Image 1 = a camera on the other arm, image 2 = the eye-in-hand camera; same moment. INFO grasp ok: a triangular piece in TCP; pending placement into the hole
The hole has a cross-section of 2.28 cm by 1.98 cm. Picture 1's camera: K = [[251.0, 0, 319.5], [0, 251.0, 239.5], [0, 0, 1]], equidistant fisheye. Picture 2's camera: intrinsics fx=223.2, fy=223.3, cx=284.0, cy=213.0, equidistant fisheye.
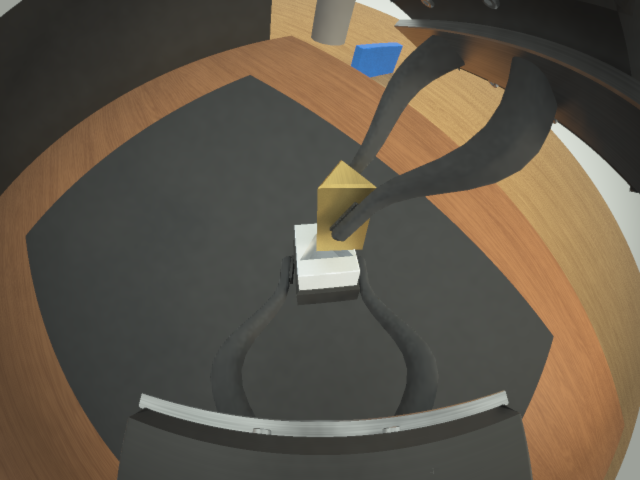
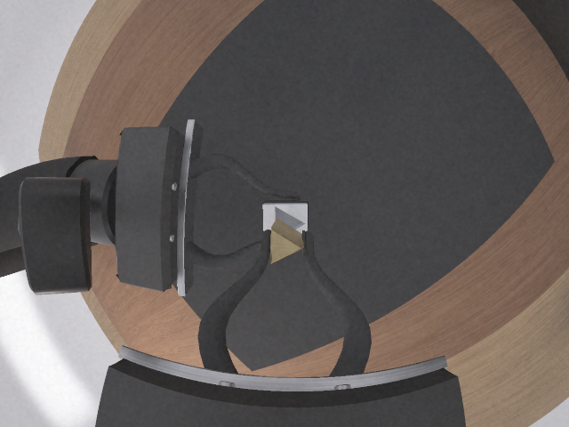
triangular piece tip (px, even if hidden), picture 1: (337, 241)
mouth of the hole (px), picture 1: (325, 246)
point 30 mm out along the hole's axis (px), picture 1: (327, 190)
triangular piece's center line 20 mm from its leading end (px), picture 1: (342, 206)
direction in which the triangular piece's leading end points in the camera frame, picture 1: [-0.02, 0.64, 0.77]
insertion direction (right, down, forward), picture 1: [-0.01, 0.66, 0.75]
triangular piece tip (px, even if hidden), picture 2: (285, 232)
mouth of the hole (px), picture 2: (285, 223)
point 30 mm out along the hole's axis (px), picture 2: (283, 233)
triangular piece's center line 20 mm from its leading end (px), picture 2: (283, 240)
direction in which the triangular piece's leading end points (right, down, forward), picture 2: [0.05, -0.12, 0.99]
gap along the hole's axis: 2.6 mm
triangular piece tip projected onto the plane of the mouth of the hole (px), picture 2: (285, 232)
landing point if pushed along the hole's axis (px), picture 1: (337, 245)
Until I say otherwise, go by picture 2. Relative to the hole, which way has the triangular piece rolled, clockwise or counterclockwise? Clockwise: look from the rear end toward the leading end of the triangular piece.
clockwise
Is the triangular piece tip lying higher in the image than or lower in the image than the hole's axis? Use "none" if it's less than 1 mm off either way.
lower
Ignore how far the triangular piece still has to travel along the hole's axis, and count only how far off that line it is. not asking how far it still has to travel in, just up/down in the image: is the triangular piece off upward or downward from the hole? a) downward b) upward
a
